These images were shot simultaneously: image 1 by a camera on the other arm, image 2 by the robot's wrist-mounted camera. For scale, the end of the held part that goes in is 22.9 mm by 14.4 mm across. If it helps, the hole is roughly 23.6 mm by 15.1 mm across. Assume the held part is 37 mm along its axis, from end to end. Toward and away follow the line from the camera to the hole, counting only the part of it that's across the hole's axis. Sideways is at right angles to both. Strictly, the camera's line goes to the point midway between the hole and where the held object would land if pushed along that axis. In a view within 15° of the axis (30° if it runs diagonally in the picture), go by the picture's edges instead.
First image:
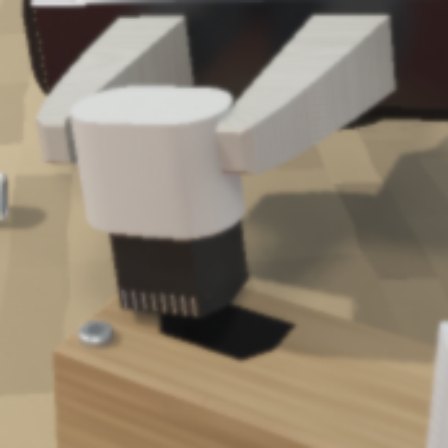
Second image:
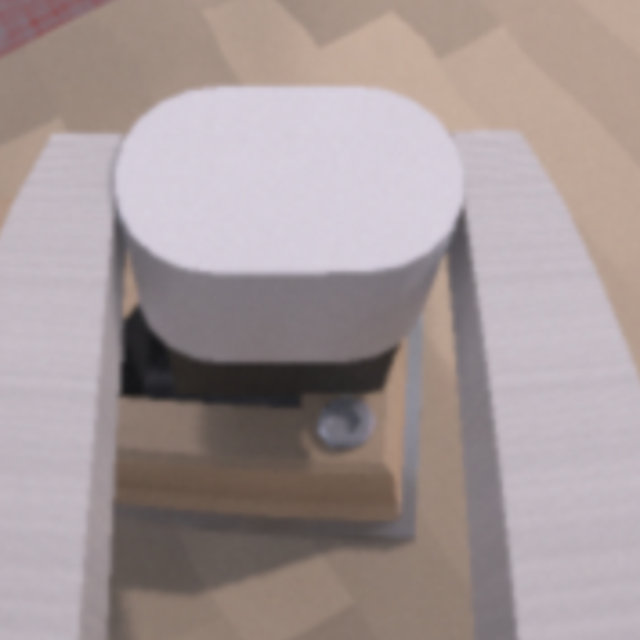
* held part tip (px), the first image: (177, 294)
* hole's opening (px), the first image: (219, 326)
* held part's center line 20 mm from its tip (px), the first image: (162, 194)
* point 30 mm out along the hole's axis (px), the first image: (223, 177)
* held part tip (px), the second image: (279, 337)
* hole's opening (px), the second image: (208, 345)
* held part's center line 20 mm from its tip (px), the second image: (284, 263)
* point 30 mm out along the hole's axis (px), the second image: (149, 229)
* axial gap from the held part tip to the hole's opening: 3.7 mm
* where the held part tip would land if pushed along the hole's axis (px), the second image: (283, 349)
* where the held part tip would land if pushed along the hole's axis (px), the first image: (177, 311)
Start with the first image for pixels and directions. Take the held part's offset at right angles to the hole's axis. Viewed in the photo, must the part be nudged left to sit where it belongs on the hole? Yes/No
No
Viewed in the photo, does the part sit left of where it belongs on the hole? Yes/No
Yes
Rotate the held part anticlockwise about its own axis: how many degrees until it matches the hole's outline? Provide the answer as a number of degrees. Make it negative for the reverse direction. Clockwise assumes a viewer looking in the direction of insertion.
-6
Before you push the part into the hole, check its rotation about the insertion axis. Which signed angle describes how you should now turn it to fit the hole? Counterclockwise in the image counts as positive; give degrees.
-6°
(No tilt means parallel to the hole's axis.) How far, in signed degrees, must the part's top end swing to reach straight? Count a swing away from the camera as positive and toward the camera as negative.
-4°
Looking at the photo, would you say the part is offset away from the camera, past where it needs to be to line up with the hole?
Yes
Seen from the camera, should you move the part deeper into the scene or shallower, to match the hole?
Shallower
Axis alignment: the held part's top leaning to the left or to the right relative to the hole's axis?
left
